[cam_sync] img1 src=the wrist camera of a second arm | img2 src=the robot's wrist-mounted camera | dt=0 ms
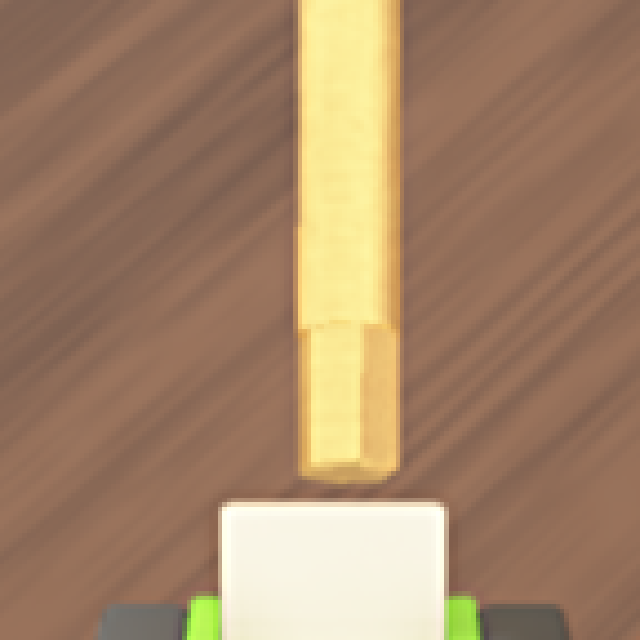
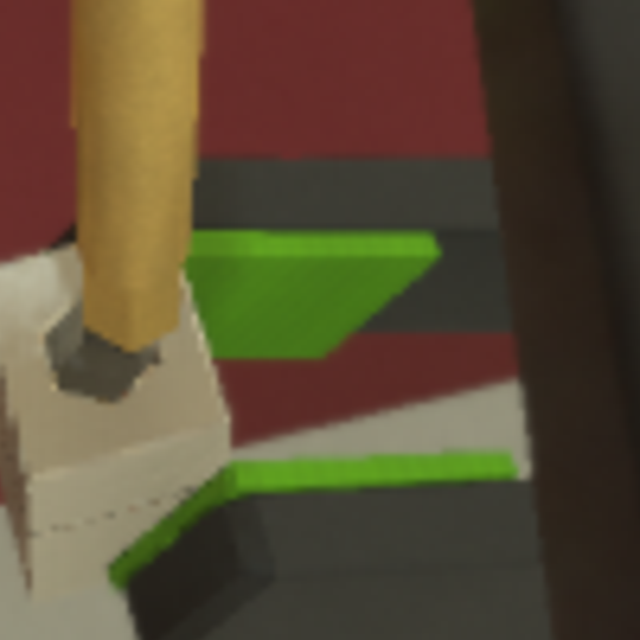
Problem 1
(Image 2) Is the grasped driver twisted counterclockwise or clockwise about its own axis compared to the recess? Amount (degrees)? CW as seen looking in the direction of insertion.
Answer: clockwise, 17°
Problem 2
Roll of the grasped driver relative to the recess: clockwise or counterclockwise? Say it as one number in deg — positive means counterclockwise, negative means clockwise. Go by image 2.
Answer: -17
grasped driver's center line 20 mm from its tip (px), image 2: [134, 168]
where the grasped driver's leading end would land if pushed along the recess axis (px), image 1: [348, 515]
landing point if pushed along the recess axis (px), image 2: [131, 320]
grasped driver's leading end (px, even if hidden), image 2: [132, 303]
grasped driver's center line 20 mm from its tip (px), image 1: [349, 199]
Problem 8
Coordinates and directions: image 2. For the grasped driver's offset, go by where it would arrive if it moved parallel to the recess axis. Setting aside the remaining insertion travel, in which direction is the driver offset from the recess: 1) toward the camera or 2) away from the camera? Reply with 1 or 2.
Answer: 2
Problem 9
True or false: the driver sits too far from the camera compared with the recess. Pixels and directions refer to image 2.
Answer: True
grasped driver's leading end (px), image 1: [348, 475]
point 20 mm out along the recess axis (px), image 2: [99, 216]
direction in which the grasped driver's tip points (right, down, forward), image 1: [0.00, 0.99, -0.14]
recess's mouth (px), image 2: [99, 346]
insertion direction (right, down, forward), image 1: [0.00, 0.99, -0.14]
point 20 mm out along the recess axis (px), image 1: [333, 248]
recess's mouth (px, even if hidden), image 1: [333, 521]
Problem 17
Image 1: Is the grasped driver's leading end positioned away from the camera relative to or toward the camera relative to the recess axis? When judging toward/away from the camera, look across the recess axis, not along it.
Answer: toward
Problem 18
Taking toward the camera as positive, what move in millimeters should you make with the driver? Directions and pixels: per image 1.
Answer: -2.5 mm
